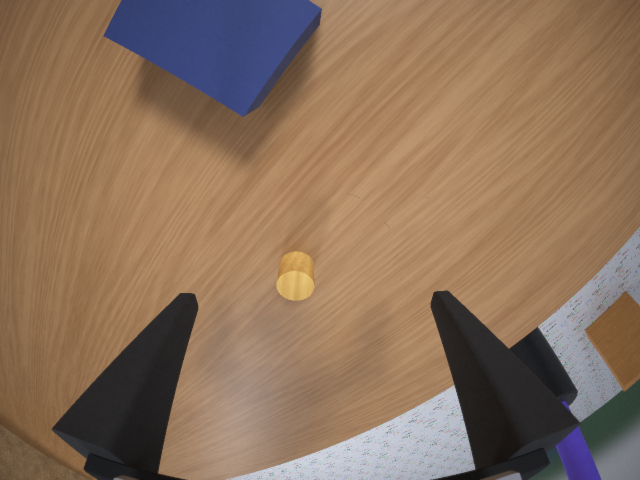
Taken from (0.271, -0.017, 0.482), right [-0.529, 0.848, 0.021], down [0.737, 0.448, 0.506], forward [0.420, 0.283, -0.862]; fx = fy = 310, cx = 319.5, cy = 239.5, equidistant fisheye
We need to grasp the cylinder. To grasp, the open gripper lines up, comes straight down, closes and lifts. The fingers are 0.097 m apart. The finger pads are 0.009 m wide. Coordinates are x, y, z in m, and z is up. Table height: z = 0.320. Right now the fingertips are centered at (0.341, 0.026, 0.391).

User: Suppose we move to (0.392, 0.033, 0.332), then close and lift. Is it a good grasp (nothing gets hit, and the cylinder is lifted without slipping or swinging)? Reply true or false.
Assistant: false

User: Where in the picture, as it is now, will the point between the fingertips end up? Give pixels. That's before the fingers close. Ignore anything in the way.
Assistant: (280, 295)

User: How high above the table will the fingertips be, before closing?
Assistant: 0.012 m
